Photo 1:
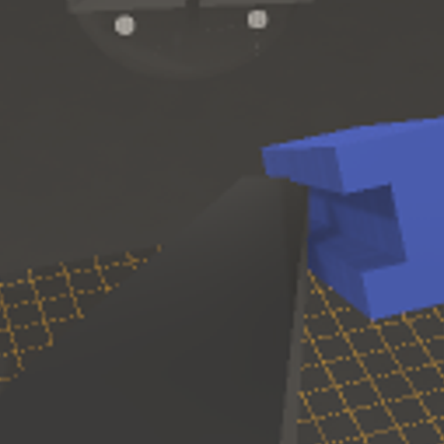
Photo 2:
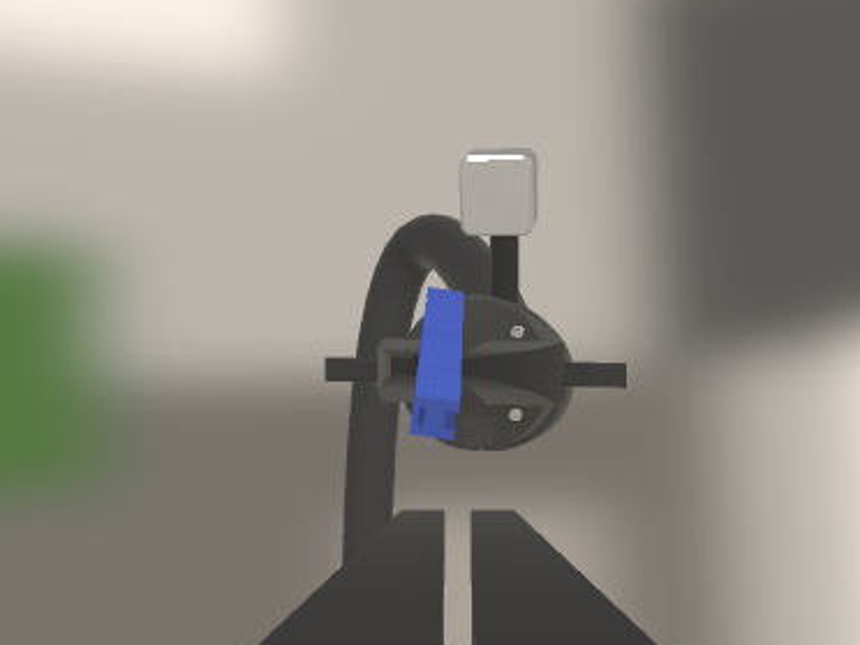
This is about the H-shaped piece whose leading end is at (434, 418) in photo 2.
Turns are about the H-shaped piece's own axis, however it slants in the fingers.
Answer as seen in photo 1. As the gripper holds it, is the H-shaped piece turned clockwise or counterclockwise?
counterclockwise
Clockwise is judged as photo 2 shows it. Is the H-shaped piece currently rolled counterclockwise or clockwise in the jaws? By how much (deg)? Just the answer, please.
12° clockwise
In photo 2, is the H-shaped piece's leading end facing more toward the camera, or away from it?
toward
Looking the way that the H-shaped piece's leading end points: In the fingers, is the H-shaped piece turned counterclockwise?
yes
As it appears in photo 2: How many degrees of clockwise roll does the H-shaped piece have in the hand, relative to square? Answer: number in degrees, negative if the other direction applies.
12
